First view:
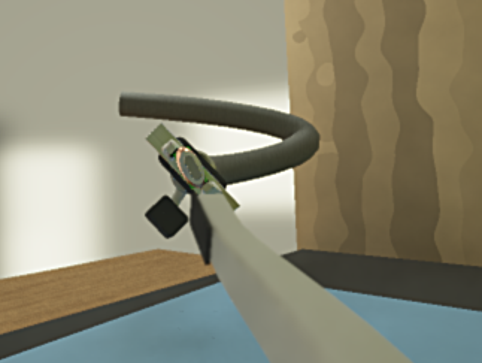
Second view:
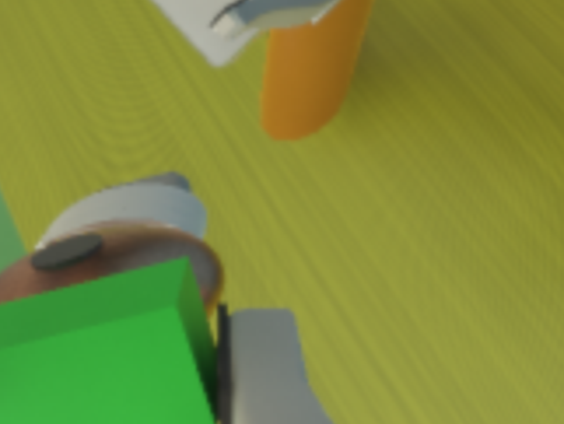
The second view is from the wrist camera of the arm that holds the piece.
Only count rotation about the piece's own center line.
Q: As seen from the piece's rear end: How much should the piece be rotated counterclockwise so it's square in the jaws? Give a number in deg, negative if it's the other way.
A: -15
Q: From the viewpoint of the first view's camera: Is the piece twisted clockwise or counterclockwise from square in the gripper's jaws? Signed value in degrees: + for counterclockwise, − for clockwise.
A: -15
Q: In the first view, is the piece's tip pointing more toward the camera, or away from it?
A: Toward
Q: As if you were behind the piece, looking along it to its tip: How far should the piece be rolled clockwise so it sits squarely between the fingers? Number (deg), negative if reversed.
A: 15
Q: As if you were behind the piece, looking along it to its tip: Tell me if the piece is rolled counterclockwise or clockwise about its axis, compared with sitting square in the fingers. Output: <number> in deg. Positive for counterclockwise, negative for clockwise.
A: 15
